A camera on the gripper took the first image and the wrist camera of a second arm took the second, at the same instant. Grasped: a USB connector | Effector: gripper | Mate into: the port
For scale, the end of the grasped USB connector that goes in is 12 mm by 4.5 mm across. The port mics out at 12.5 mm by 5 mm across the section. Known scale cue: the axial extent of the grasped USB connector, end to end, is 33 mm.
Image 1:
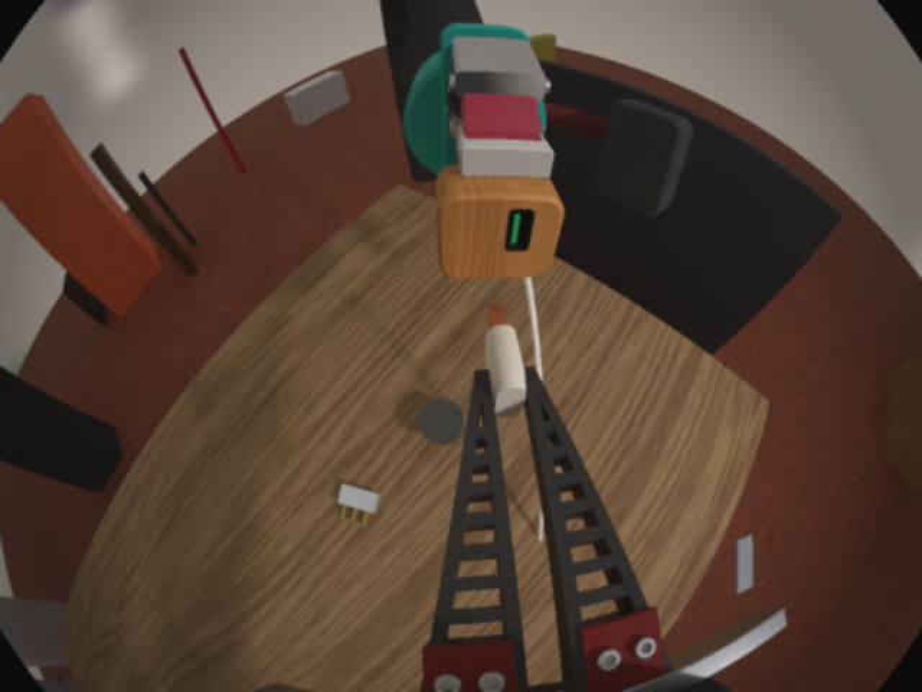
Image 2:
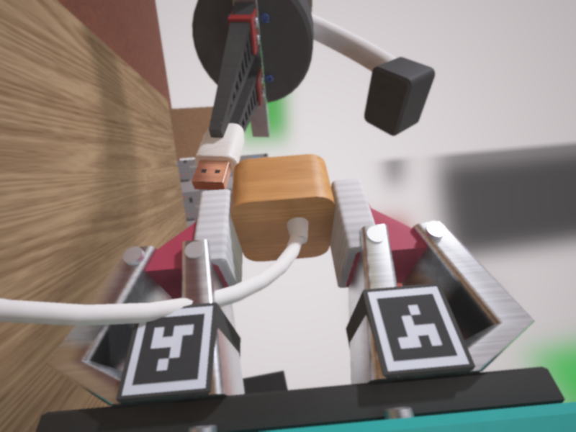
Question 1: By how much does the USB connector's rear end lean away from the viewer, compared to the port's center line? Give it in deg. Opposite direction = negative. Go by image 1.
-8

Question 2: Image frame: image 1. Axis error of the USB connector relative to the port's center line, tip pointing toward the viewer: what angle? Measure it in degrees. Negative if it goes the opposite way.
-8

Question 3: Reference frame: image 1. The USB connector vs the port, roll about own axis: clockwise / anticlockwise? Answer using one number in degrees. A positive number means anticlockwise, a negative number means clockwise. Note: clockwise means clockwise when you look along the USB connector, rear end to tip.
1

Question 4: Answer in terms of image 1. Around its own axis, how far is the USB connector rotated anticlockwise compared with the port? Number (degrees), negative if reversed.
1

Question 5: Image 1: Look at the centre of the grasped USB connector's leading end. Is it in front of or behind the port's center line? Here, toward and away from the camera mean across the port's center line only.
behind

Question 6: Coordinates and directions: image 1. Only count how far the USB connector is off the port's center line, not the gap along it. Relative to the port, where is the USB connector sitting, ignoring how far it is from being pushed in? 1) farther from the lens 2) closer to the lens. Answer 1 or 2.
1

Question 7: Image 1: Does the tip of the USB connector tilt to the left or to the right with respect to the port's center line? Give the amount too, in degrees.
left, 3°

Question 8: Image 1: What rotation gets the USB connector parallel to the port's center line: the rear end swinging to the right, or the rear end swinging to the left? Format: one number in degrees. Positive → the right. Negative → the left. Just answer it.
-3

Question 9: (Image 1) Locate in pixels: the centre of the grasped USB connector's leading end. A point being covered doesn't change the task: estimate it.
(494, 316)

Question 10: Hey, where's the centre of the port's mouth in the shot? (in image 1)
(519, 231)

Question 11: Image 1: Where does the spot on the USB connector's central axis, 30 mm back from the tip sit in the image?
(508, 392)

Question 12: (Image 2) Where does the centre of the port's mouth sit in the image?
(292, 180)

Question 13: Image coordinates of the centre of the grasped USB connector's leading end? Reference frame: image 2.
(208, 186)

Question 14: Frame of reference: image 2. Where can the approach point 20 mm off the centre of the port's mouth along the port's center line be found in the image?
(288, 143)

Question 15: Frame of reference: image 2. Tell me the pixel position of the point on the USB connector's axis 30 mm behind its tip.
(225, 135)

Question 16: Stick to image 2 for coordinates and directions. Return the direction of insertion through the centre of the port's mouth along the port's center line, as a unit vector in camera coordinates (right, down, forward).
[0.07, 0.79, -0.61]

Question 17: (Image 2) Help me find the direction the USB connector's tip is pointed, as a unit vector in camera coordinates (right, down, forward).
[-0.08, 0.80, -0.59]

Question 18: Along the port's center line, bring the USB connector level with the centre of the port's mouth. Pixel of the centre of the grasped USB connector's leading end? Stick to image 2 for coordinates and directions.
(207, 196)

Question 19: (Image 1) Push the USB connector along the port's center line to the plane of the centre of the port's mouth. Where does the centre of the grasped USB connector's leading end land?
(492, 304)
